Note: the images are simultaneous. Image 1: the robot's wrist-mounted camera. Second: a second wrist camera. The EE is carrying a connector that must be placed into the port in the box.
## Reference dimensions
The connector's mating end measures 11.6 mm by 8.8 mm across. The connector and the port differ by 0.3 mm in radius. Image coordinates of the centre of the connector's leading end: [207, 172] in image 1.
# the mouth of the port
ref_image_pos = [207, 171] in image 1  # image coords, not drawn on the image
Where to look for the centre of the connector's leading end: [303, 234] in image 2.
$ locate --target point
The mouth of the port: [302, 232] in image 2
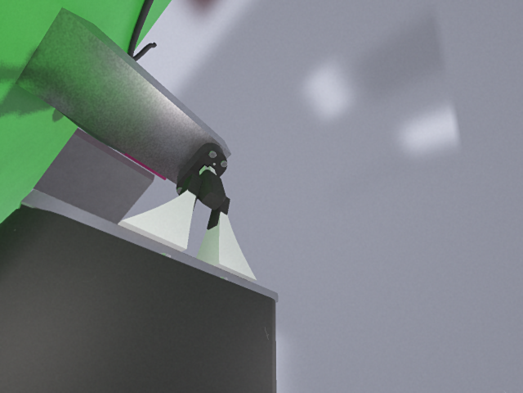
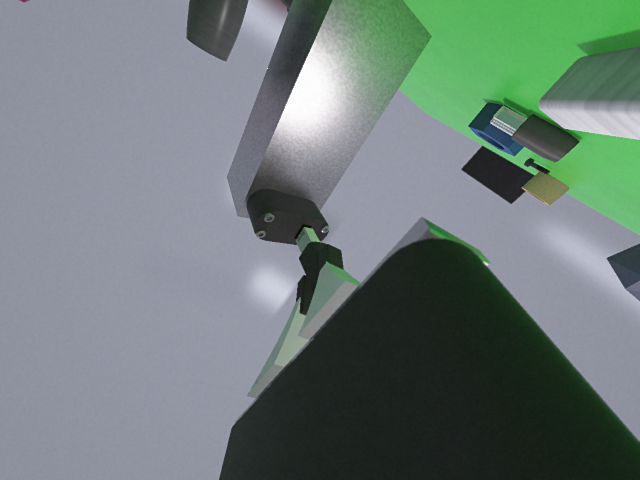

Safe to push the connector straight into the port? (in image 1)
Yes. It's lined up and straight, so push it straight in.
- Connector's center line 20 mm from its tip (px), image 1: [209, 183]
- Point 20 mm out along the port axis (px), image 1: [209, 182]
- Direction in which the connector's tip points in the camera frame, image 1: [-0.28, -0.49, 0.82]
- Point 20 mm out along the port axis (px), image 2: [314, 255]
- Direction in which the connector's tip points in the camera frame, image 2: [-0.37, -0.68, 0.64]
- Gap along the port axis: 0.002 m
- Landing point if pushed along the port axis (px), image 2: [302, 232]
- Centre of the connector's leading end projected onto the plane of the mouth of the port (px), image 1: [207, 171]
